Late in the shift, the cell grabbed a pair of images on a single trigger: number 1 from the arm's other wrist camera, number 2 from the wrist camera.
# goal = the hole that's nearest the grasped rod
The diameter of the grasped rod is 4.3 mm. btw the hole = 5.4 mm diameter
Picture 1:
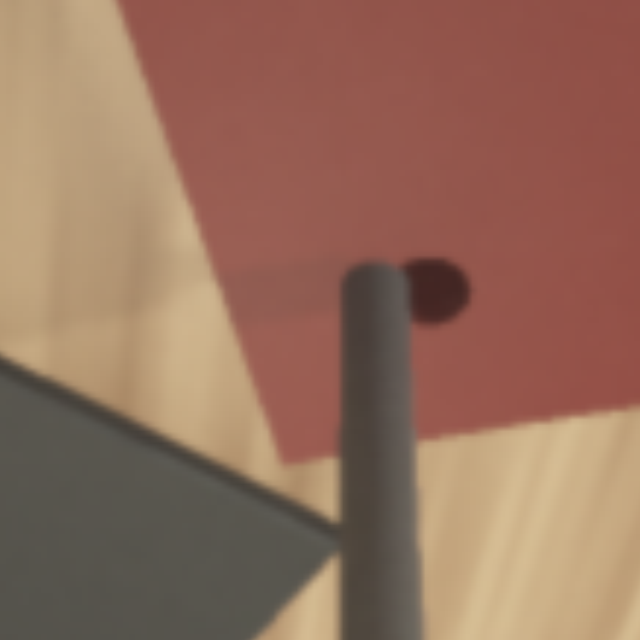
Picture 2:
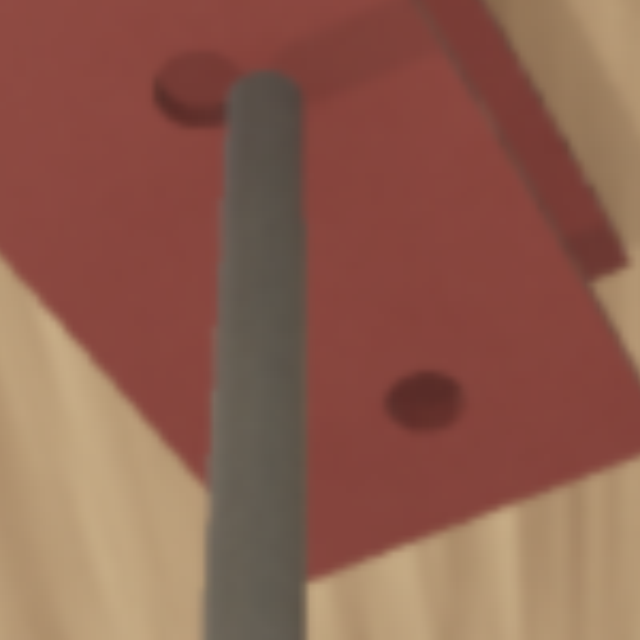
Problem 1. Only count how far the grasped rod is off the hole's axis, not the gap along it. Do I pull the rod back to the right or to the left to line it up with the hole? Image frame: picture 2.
left
